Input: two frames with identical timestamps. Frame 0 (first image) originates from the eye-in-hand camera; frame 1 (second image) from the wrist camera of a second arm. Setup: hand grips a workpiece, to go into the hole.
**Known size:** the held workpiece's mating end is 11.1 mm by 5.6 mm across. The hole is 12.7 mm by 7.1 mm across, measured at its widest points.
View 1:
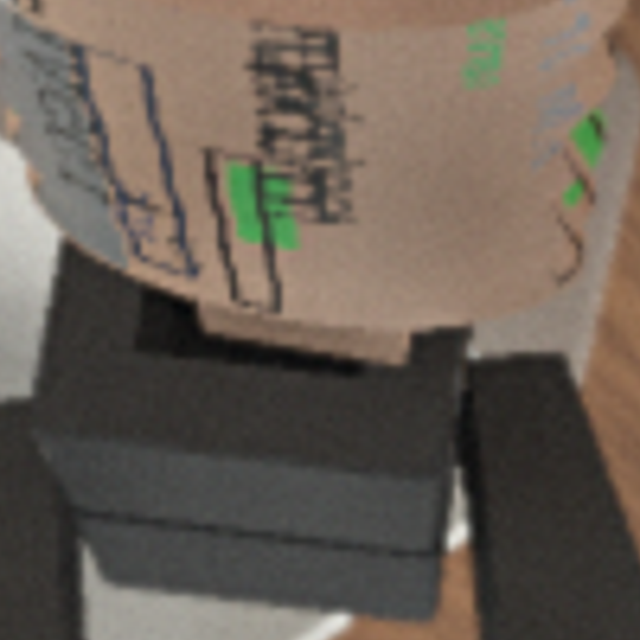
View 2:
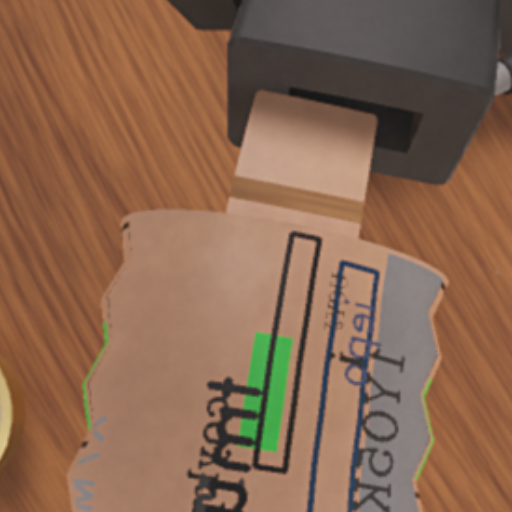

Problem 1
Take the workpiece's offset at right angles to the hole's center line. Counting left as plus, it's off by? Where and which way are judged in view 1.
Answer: -3.3 mm

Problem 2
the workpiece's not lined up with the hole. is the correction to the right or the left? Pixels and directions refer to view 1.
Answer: to the left

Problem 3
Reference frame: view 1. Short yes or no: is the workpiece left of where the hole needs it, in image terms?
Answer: No

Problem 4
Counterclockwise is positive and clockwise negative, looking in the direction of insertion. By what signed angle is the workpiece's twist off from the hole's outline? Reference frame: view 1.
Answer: -3°
